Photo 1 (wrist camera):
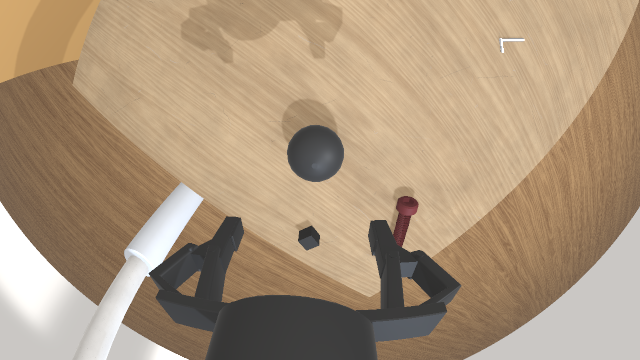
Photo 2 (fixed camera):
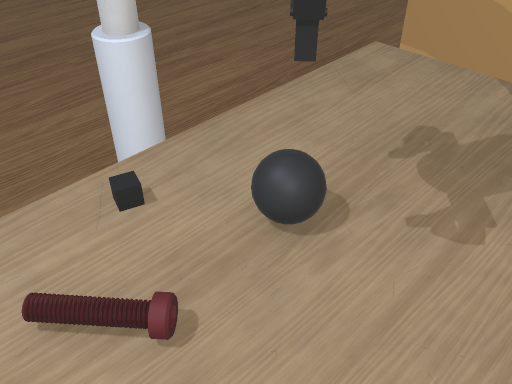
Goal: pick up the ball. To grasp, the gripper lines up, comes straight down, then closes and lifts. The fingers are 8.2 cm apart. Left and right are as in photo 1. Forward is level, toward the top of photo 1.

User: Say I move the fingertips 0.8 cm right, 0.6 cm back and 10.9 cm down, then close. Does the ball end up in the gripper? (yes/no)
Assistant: no

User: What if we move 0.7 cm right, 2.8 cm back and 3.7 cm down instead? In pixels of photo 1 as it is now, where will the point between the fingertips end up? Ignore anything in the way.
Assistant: (316, 224)

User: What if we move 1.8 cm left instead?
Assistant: (276, 226)

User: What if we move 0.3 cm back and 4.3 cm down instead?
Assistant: (308, 195)

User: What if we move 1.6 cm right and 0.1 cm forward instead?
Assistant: (329, 226)
